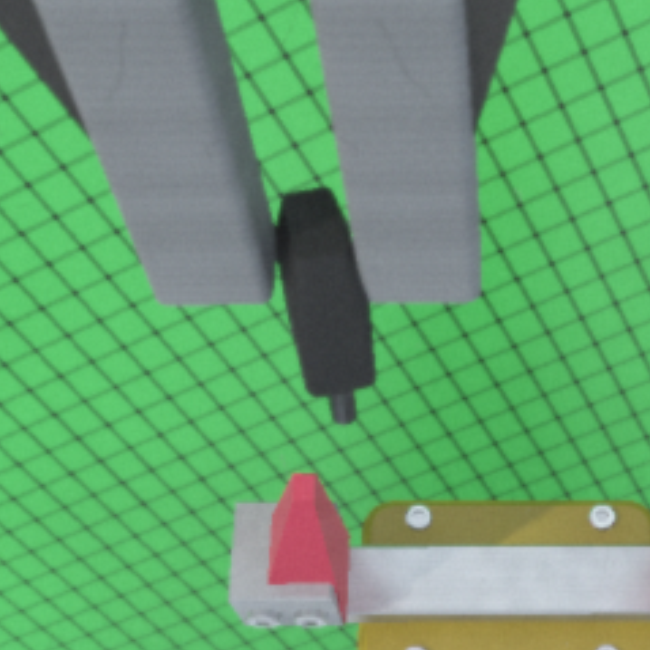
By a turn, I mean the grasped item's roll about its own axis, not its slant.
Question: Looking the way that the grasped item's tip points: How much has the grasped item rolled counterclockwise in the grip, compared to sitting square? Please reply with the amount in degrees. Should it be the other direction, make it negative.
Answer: +15
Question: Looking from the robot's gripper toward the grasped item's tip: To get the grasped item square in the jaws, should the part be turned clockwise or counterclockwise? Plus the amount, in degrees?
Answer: Clockwise, 15°
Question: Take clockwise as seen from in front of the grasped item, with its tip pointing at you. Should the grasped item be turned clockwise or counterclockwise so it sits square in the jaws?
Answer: Counterclockwise
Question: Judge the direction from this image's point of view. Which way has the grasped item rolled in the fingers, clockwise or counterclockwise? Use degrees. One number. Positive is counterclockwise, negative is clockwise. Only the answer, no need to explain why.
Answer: +15
